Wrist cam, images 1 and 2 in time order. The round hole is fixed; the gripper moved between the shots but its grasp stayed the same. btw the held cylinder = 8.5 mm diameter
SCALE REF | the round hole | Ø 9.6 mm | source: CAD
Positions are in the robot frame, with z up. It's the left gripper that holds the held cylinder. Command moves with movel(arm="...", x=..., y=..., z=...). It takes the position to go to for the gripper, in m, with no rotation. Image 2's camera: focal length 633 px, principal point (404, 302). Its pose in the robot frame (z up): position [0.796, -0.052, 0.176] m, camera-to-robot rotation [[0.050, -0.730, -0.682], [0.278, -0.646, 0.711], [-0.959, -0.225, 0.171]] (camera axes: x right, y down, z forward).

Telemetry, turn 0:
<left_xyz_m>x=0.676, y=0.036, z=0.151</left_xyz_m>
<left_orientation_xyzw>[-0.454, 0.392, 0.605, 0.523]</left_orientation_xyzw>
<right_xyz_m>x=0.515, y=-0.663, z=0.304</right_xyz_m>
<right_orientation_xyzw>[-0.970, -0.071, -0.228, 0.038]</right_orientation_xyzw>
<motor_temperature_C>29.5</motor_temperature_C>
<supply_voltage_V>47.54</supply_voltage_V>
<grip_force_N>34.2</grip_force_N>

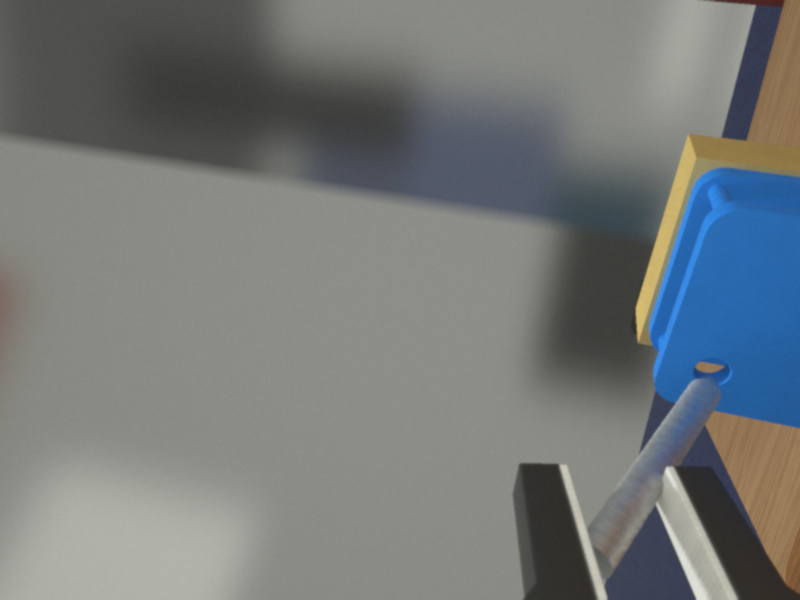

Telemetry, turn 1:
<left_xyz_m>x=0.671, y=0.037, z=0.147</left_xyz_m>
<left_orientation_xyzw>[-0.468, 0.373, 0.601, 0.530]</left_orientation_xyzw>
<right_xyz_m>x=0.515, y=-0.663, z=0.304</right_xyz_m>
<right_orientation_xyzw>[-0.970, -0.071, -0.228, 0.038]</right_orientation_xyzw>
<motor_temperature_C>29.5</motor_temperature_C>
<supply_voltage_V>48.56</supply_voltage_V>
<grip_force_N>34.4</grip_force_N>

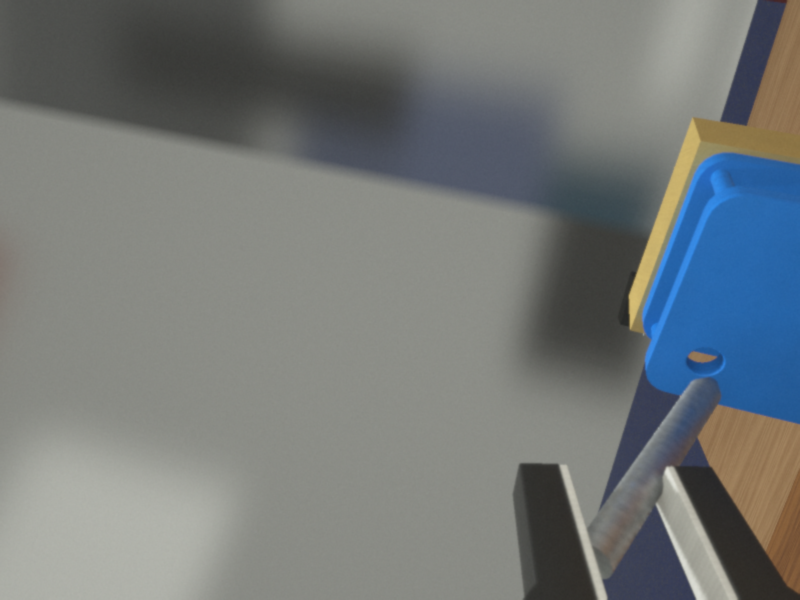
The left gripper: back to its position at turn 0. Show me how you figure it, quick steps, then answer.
Now at x=0.671, y=0.037, z=0.147
Move by x=0.005, y=-0.001, z=0.004
x: 0.671 + 0.005 = 0.676
y: 0.037 - 0.001 = 0.036
z: 0.147 + 0.004 = 0.151
=> movel(arm="left", x=0.676, y=0.036, z=0.151)
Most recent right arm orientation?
[-0.970, -0.071, -0.228, 0.038]
